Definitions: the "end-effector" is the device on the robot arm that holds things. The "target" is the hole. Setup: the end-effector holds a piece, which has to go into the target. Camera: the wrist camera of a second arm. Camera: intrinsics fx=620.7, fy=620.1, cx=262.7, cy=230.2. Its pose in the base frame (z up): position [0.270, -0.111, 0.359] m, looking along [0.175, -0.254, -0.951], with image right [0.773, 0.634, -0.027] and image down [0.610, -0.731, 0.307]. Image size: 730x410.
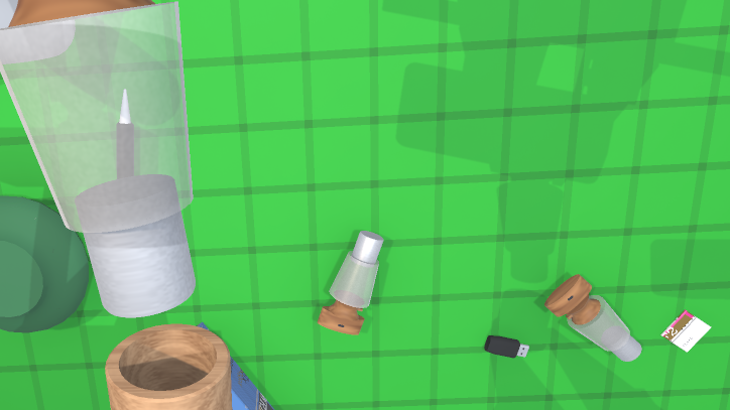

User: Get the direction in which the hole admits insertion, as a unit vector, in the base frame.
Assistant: [0.63, -0.76, -0.15]
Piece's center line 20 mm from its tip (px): (121, 172)

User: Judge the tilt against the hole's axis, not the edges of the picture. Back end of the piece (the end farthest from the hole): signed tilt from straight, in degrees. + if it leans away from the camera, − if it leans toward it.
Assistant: 7°
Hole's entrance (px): (168, 358)
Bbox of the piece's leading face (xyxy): [106, 276, 194, 317]
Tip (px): (150, 295)
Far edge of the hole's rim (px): (165, 330)

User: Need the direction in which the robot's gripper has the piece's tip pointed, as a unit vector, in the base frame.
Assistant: [0.74, -0.67, -0.05]
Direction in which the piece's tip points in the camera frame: [0.15, 0.93, 0.35]

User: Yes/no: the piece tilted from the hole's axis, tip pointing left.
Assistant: No

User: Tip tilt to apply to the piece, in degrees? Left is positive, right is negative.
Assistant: +7°

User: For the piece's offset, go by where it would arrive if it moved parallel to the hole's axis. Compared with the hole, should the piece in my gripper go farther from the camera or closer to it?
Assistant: It should go closer to the camera.

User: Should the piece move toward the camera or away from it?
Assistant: toward
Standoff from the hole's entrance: 11.8 mm

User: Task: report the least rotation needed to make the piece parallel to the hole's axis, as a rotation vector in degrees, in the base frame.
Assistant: [3, 4, -8]
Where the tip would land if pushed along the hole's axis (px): (156, 356)
